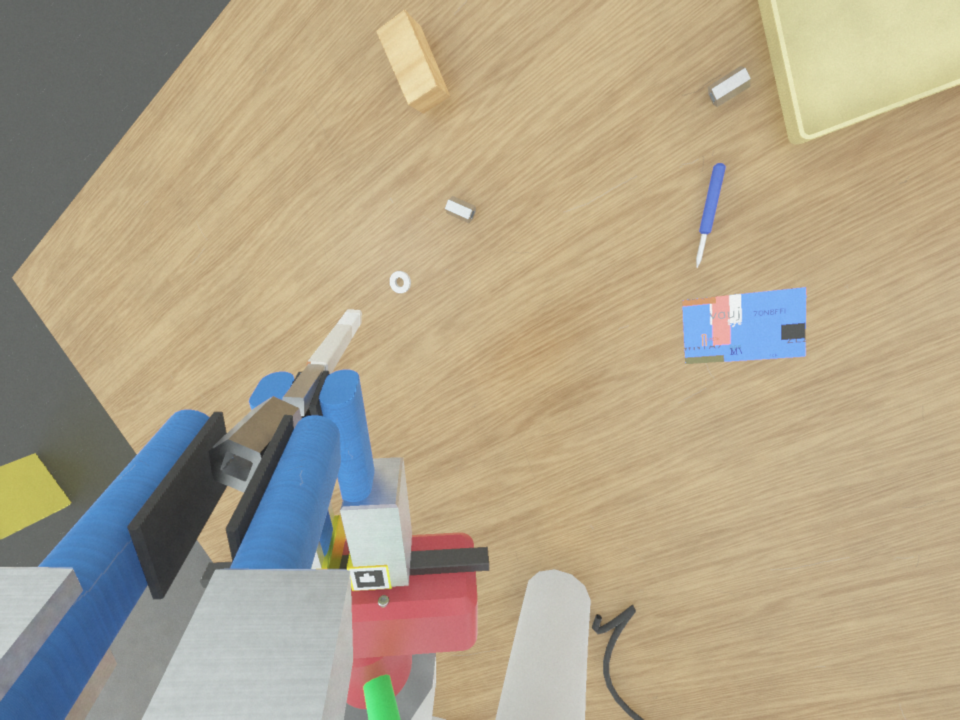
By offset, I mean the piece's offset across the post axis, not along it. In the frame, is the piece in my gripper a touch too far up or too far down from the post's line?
up
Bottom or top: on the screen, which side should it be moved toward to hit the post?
bottom
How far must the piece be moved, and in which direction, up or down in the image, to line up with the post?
1.2 mm down
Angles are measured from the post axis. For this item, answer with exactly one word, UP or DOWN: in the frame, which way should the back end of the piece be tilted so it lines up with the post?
UP
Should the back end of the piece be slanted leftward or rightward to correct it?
It should be slanted rightward.
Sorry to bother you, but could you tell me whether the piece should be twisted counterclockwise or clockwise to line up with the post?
Counterclockwise
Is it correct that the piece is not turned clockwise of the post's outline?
No
